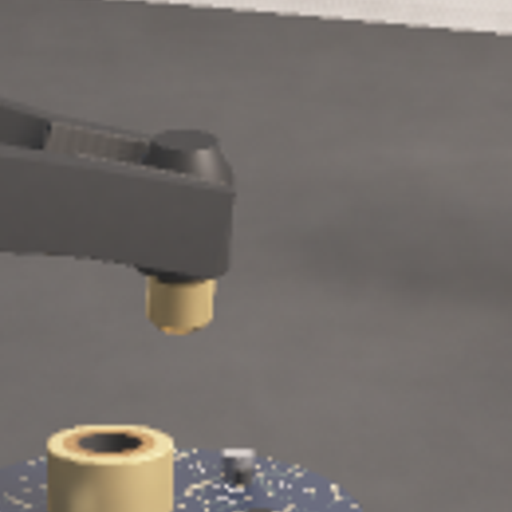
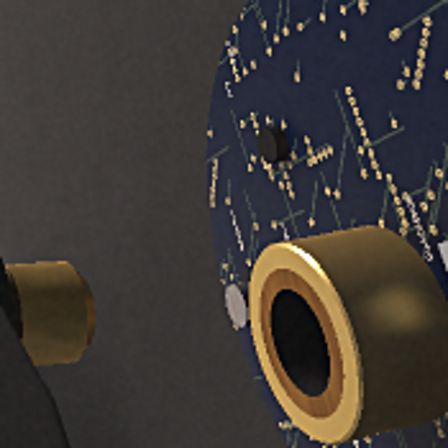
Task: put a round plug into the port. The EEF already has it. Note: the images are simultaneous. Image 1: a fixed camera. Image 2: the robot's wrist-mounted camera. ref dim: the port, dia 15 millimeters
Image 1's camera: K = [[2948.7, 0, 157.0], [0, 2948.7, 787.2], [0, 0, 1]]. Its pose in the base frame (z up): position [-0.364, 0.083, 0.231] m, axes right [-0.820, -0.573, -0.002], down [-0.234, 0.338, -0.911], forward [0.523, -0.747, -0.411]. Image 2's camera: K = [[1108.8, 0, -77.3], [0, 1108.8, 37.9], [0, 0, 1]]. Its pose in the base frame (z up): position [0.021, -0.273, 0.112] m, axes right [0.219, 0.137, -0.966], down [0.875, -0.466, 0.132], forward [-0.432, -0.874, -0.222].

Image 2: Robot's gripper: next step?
Swing the round plug's back end 6° toward the bottom of the picture and 4° away from the viewer, pivoting on its tip. Shift the round plug 10.4 mm toward the bottom of the picture and 11.2 mm toward the viewer. Then slide it straight in.
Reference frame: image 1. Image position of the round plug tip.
[178, 324]
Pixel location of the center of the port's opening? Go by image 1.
[109, 442]
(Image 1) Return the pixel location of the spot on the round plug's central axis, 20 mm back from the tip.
[182, 237]
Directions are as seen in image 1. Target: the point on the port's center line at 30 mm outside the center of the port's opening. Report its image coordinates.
[108, 309]
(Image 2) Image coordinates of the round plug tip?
[82, 310]
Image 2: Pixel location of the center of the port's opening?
[299, 342]
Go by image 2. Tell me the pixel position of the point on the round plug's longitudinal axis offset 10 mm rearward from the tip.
[17, 315]
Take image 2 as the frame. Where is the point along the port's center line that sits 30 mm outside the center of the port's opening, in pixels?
[100, 385]
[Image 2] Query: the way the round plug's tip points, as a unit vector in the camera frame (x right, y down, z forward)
[0.97, -0.01, 0.25]
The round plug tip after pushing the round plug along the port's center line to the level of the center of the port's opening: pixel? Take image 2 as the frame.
[243, 278]
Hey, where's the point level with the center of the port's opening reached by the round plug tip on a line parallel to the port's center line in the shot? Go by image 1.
[178, 441]
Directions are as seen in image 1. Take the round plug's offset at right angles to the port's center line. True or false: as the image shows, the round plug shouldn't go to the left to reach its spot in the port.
False
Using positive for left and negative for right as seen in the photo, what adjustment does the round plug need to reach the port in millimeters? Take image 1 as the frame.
+15.3 mm
